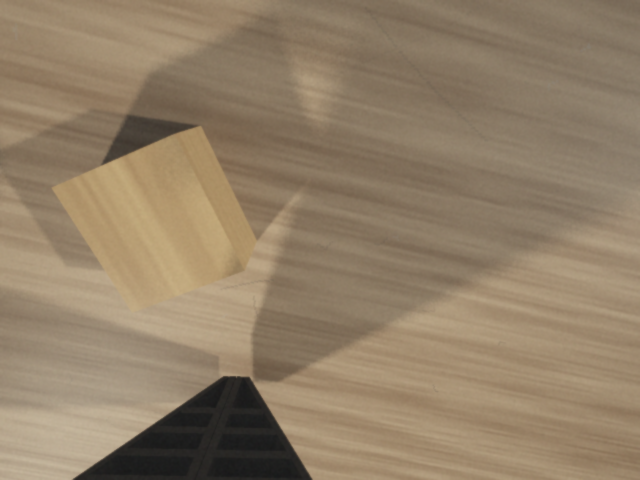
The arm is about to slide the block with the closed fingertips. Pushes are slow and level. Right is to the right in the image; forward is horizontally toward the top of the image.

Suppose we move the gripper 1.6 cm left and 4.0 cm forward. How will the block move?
It slides, and turns clockwise by about 25° (seen from above).

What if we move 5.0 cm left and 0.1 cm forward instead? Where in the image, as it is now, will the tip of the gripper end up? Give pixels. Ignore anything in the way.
(48, 396)

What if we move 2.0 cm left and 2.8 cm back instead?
(175, 475)

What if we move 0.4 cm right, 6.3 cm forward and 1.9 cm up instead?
(213, 181)
